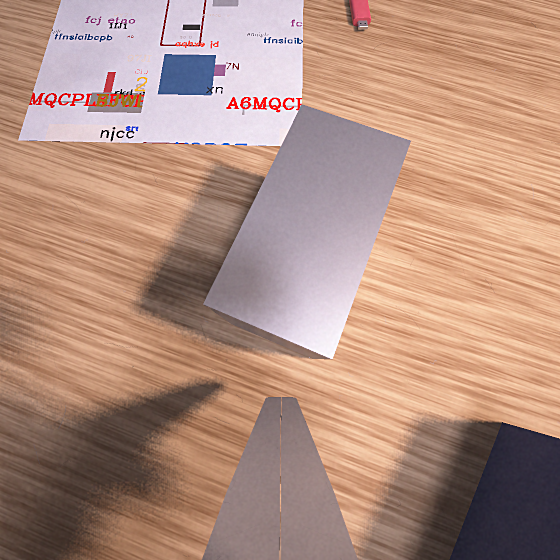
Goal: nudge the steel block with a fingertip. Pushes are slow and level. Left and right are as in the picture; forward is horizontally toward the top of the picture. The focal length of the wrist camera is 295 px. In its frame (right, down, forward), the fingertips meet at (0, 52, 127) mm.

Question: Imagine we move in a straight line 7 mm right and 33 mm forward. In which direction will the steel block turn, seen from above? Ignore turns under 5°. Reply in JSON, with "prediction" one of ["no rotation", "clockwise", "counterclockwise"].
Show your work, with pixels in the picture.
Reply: The push goes from (281, 400) to (295, 323).
In the picture, it goes mostly up.
The center of mass is at (308, 246). Projected to the push's height, it's at (310, 236).
The push's line passes through the center of mass.
Pushing up, through the center of mass, slides it with almost no turn.
Answer: {"prediction": "no rotation"}
